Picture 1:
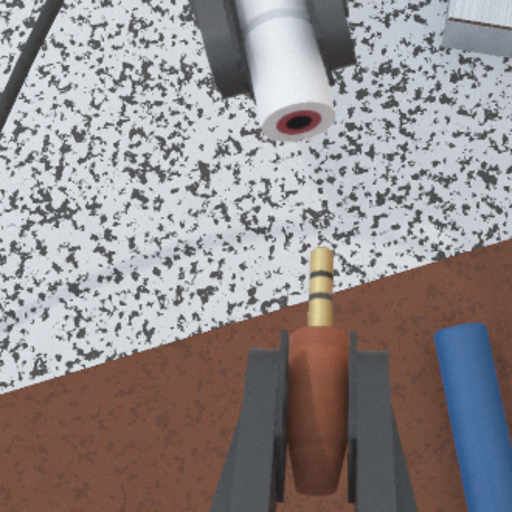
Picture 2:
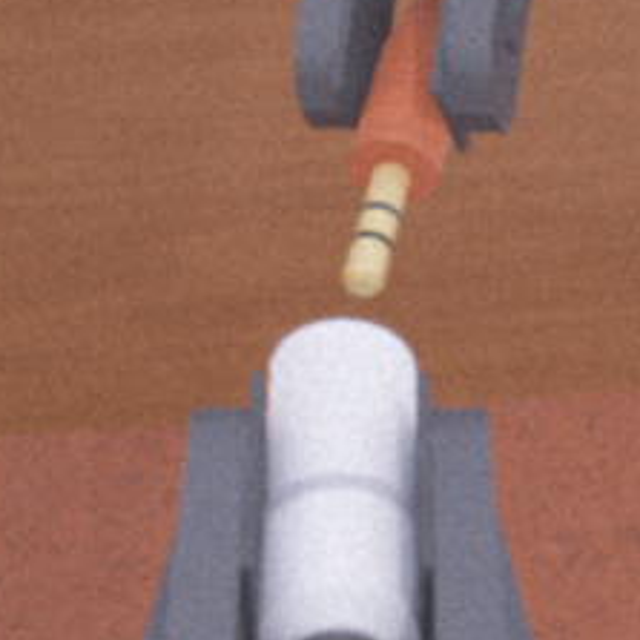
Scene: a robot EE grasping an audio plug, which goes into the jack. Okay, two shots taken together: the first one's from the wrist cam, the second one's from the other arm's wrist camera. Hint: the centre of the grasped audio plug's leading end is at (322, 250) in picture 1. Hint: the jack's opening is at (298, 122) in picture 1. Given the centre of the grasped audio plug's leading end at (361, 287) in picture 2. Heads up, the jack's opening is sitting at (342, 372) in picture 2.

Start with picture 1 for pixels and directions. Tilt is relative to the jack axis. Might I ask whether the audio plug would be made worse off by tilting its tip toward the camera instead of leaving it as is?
No
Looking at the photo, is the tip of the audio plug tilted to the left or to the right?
To the right.
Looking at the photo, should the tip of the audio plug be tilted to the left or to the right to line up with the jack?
To the left.
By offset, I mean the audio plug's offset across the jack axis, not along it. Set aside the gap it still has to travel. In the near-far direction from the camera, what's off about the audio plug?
It's too far from the camera.
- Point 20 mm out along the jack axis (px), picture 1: (326, 243)
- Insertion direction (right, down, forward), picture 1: [-0.20, -0.89, 0.41]
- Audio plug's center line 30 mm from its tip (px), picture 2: (425, 53)
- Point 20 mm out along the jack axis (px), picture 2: (345, 203)
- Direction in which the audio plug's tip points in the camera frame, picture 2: [-0.21, 0.72, -0.66]
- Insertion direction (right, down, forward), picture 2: [0.00, 0.65, -0.76]
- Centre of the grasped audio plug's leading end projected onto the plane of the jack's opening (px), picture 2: (360, 438)
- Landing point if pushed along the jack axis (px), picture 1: (299, 147)
